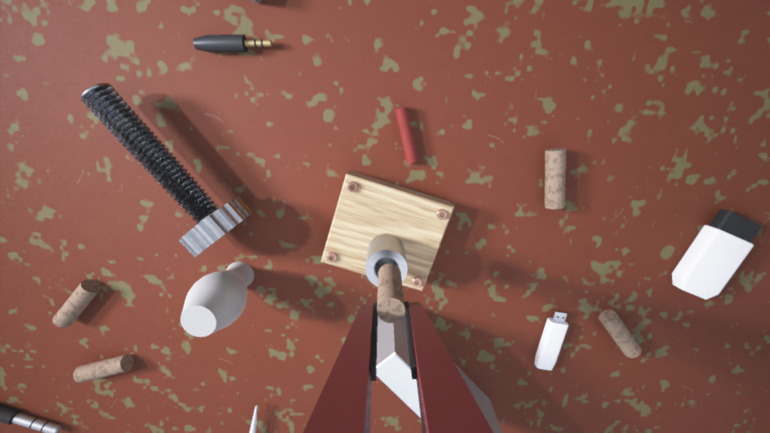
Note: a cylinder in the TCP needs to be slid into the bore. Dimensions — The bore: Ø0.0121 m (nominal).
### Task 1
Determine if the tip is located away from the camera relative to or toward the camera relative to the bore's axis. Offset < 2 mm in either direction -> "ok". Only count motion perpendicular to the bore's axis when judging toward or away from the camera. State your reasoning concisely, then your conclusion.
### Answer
Tip at [389, 274], bore at [386, 269]
Gap along the axis ≈ 13.5 mm
Pushed straight in, it lands at [389, 262]
Its miss has a component of 6.4 px toward the camera
Scale that way ≈ 1.83 px/mm
Offset = 6.4 / 1.83 = 3.5 mm
Answer: Toward
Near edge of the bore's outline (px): [386, 258]
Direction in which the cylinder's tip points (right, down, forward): [-0.01, -0.27, 0.96]
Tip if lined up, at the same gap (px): [386, 281]
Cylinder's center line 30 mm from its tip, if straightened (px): [390, 306]
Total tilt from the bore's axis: 0°
